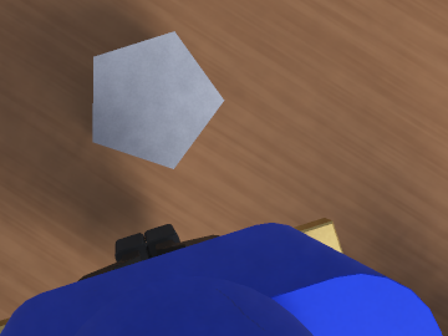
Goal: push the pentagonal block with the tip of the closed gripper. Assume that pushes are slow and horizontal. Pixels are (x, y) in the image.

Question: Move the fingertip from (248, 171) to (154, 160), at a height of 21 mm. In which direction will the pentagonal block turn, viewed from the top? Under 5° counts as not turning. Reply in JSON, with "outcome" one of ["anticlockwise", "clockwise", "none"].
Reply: {"outcome": "clockwise"}
